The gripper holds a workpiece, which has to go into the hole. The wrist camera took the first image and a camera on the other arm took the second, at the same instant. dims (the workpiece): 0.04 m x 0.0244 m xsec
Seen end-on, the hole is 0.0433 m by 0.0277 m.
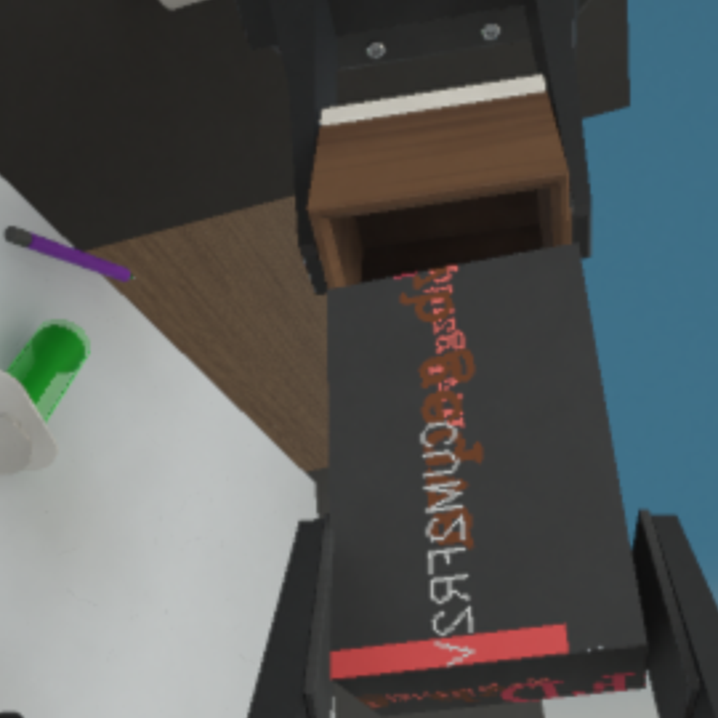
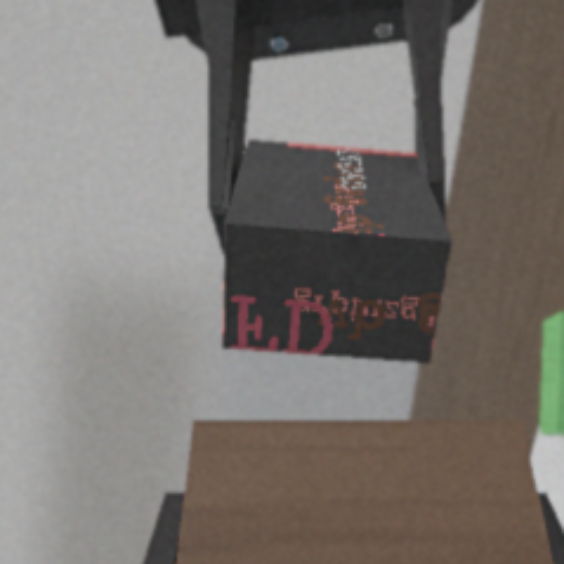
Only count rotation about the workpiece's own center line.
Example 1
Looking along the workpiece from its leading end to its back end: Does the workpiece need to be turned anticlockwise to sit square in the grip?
yes

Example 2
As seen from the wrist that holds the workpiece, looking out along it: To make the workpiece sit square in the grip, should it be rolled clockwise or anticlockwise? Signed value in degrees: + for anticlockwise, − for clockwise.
-11

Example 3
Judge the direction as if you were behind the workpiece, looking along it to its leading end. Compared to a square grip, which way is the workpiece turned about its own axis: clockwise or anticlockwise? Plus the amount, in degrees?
anticlockwise, 11 deg

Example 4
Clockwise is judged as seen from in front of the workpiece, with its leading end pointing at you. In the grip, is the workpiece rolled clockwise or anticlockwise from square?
clockwise
